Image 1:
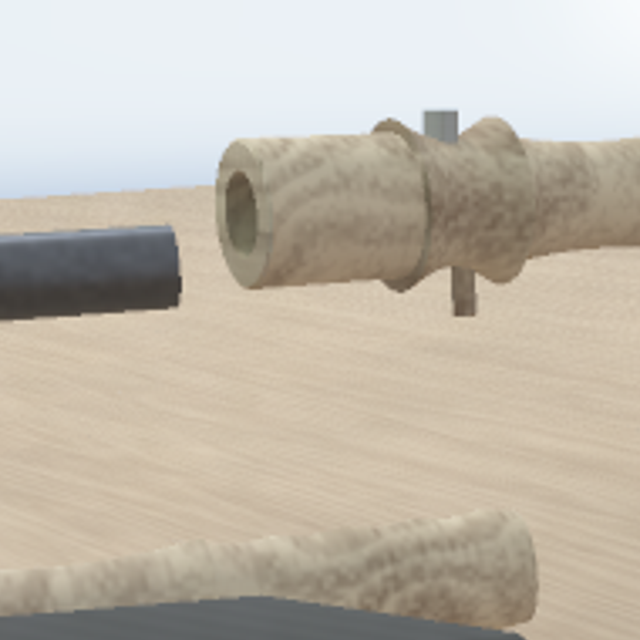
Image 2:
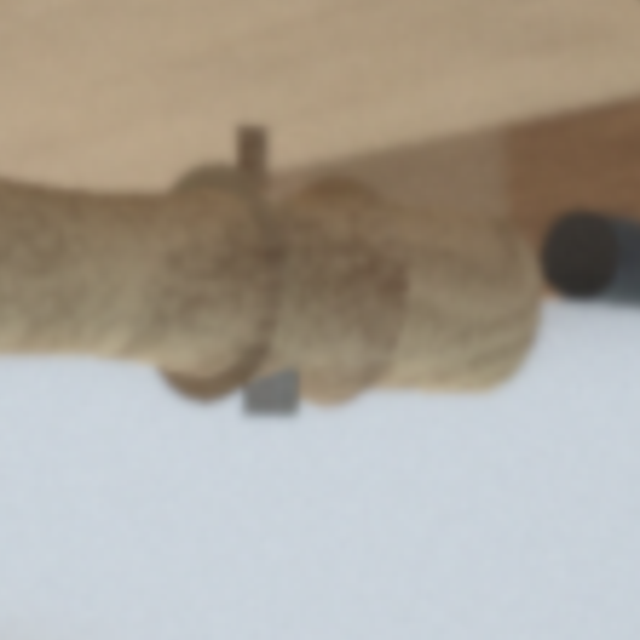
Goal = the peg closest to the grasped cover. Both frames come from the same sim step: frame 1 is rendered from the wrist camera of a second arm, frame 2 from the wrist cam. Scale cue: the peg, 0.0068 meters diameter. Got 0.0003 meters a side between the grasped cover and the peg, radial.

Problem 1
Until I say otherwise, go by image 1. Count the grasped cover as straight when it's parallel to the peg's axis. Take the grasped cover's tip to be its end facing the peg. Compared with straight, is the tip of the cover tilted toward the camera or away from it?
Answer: The tip is tilted 10° toward the camera.

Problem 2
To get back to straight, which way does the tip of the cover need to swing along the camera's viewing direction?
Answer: Away from the camera

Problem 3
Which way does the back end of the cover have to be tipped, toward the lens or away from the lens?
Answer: Toward the lens

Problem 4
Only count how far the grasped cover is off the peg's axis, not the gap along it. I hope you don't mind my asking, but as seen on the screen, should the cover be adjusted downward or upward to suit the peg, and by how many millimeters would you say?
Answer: Downward, 4 mm

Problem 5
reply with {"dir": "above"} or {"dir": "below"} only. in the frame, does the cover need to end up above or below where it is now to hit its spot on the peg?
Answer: {"dir": "below"}

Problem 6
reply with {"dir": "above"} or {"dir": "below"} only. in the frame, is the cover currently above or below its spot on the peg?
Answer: {"dir": "above"}

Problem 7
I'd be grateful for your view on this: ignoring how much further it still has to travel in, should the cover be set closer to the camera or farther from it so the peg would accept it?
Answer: closer
